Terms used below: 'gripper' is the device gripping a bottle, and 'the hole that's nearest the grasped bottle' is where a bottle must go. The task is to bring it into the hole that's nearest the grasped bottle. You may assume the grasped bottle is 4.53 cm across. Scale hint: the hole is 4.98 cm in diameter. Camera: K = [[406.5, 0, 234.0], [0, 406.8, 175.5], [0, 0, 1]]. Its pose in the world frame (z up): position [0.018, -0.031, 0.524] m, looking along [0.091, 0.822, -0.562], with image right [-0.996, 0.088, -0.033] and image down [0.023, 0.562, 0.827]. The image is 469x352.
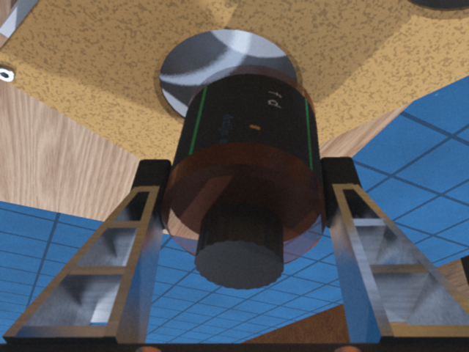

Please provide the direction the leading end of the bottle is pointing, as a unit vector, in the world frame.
[-0.03, 0.18, -0.98]

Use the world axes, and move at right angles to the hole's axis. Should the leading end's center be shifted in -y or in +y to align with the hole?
-y

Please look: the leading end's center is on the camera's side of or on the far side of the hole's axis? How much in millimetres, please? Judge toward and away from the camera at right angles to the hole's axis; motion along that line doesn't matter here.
Far side, 4.3 mm

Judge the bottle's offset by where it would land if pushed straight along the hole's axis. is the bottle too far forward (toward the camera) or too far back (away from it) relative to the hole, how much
too far back, 4.3 mm

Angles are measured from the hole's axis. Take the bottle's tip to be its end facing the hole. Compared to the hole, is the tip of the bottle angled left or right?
Right.

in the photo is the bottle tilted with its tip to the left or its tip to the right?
right

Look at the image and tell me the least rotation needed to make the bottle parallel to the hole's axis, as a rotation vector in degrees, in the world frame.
[-11, -2, 0]

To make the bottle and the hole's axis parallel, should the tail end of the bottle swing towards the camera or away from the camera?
Away

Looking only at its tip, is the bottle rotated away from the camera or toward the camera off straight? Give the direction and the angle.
Away from the camera, 10°
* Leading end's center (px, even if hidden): [251, 118]
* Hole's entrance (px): [228, 90]
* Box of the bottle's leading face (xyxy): [194, 67, 309, 160]
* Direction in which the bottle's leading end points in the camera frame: [0.08, -0.71, 0.70]
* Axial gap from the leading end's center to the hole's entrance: 9.2 mm
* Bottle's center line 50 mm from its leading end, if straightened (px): [249, 247]
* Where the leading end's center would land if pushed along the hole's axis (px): [251, 100]
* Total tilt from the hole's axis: 11°
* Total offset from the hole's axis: 9.7 mm
